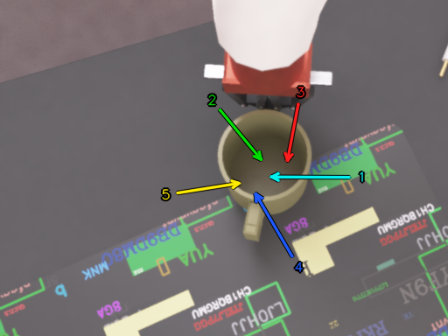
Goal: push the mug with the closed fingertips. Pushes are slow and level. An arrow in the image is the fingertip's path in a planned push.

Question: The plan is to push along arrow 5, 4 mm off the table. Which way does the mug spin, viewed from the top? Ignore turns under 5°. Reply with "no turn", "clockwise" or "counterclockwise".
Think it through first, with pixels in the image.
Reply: The push goes from [177, 193] to [239, 183].
In the image, it goes mostly right.
The center of mass is at [264, 172]. Projected to the push's height, it's at [265, 179].
The push's line passes through the center of mass.
Pushing right, through the center of mass, slides it with almost no turn.
Answer: no turn
